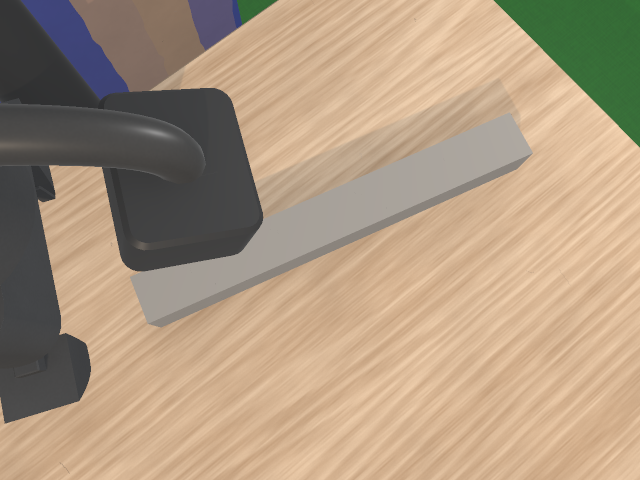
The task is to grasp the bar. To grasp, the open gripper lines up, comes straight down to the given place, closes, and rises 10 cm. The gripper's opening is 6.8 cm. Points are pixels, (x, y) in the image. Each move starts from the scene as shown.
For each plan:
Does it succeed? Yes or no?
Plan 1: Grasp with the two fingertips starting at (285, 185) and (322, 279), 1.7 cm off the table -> Yes
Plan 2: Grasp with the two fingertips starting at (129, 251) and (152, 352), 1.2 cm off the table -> No
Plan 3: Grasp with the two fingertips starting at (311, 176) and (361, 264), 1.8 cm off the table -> Yes
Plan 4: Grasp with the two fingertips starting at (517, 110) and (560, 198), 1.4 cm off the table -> No
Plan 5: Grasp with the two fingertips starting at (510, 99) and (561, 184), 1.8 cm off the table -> No
